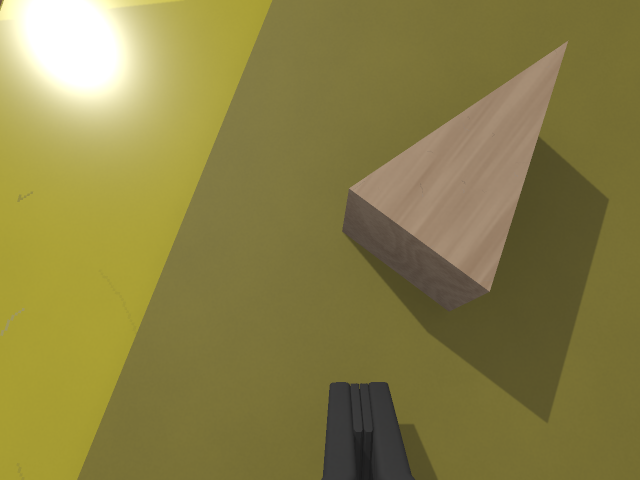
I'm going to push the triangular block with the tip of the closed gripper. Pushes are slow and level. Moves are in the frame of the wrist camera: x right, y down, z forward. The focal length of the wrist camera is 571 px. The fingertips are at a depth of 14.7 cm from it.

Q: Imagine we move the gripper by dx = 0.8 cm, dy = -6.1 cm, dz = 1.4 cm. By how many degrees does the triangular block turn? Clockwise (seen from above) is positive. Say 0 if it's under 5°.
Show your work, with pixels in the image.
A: The push goes from [357, 412] to [382, 181].
In the image, it goes mostly up.
The center of mass is at [451, 195]. Projected to the push's height, it's at [441, 208].
The push's line passes left of the center of mass.
Pushing up, left of the center of mass, turns it clockwise.
Answer: 37
